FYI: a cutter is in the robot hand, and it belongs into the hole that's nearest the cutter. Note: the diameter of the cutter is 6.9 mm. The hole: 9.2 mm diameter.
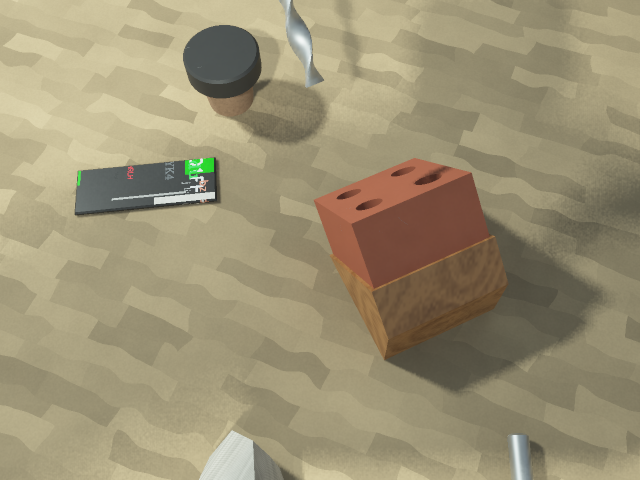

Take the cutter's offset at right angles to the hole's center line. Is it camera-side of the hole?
Yes.
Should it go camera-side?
No.
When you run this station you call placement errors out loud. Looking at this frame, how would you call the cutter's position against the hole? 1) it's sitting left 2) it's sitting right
1
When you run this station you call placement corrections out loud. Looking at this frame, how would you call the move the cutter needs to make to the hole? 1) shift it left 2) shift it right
2
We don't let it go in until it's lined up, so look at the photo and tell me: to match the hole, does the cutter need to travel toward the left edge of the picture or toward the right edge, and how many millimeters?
Toward the right edge, 3.8 mm
